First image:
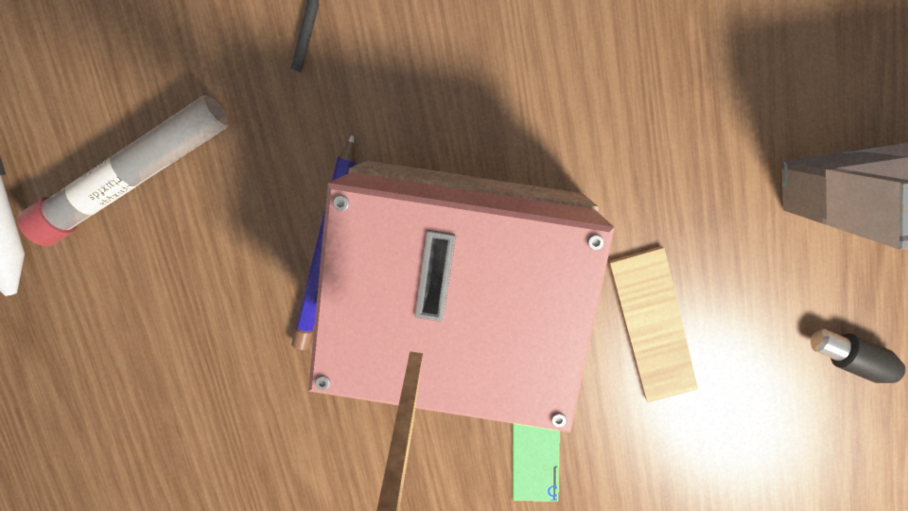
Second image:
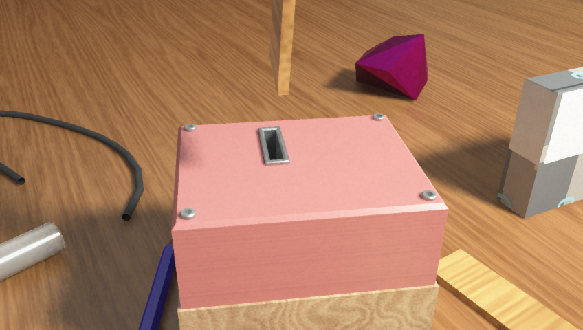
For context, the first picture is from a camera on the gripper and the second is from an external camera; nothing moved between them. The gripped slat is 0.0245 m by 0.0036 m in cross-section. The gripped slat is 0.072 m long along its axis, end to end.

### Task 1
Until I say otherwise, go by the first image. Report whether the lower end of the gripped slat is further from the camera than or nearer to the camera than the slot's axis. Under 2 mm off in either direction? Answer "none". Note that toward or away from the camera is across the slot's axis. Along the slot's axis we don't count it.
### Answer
further

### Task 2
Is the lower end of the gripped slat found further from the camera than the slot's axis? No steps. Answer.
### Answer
yes

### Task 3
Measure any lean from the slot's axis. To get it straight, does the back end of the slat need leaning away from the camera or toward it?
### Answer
Toward the camera

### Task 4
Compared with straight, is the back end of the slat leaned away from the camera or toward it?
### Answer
Away from the camera

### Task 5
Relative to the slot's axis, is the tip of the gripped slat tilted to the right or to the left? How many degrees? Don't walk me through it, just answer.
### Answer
left, 3 degrees

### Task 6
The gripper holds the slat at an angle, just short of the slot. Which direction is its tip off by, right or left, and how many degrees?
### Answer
Left, 3 degrees

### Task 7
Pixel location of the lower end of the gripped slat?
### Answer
x=411, y=388

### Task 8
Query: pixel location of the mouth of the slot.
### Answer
x=434, y=277

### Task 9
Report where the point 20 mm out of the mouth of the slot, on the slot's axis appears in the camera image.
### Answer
x=429, y=295

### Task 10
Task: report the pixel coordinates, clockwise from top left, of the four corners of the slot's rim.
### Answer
x=432, y=238, x=448, y=240, x=437, y=315, x=421, y=313

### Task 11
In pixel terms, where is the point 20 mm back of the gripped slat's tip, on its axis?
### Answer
x=402, y=437

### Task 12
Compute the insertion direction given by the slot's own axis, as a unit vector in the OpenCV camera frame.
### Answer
[0.05, -0.23, 0.97]

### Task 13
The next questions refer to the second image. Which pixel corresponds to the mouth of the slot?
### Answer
x=273, y=143

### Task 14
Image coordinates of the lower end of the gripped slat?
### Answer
x=278, y=75

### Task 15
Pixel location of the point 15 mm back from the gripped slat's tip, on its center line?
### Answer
x=280, y=35

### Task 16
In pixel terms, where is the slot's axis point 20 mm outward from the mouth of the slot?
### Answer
x=272, y=98

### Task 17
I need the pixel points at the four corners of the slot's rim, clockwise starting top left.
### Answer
x=263, y=129, x=275, y=128, x=283, y=158, x=270, y=159

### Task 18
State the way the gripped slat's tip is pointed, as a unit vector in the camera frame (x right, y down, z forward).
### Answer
[-0.06, 0.76, 0.65]

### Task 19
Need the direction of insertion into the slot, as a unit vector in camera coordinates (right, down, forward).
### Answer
[-0.01, 0.86, 0.51]

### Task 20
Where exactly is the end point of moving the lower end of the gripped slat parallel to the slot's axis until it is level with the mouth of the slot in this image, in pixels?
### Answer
x=278, y=170

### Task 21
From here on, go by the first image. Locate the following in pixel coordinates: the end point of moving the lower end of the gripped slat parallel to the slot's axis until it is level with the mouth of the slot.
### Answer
x=425, y=337

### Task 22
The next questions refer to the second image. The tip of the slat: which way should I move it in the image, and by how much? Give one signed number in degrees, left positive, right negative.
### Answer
-3°
